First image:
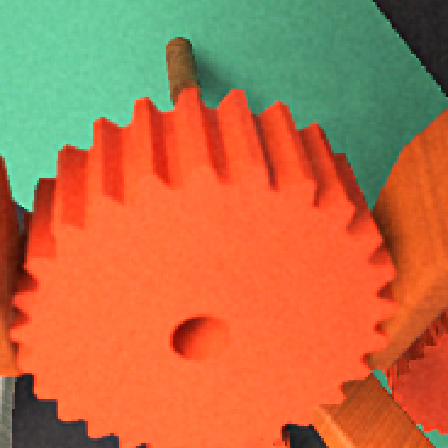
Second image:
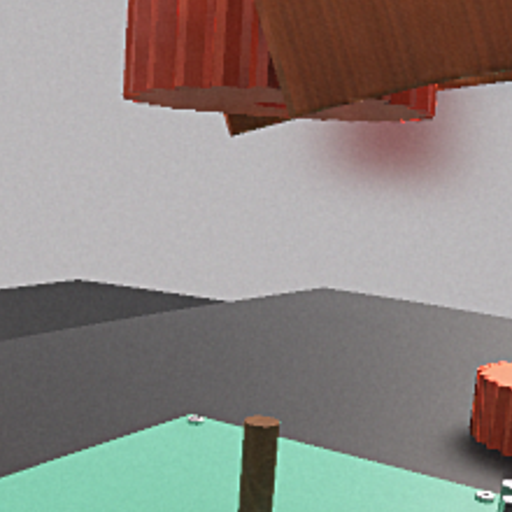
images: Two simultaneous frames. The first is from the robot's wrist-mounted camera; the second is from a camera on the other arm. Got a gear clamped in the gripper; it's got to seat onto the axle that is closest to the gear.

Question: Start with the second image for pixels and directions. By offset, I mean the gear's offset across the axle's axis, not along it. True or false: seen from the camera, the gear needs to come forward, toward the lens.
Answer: True
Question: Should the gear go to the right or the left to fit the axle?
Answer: It should go to the right.
